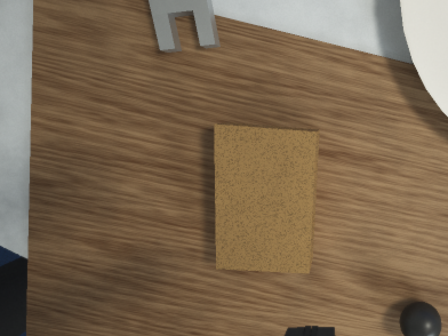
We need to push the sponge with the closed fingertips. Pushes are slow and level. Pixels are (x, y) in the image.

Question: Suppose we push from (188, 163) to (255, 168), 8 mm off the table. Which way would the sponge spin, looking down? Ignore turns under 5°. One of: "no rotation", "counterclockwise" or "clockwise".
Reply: clockwise
